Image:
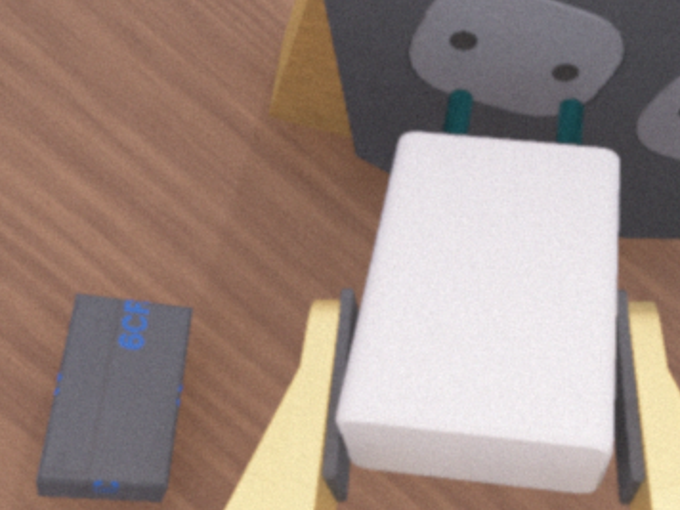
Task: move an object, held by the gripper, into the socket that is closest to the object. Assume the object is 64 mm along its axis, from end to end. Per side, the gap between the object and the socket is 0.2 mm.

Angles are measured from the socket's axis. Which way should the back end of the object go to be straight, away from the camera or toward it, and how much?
Away from the camera, 6 degrees.
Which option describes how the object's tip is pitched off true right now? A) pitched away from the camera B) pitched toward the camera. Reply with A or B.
A
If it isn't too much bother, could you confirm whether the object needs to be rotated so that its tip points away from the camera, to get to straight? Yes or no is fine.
No
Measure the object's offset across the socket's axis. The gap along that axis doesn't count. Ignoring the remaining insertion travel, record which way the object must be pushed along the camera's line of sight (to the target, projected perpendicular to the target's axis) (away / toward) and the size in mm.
Toward, 6 mm
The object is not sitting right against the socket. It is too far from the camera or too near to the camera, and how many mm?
Too far from the camera, by 6 mm.
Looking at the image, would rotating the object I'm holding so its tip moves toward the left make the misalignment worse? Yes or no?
No
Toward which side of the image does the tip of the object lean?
Right
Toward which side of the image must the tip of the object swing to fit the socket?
Left
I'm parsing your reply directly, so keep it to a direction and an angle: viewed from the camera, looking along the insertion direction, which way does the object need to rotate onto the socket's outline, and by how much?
clockwise 23°
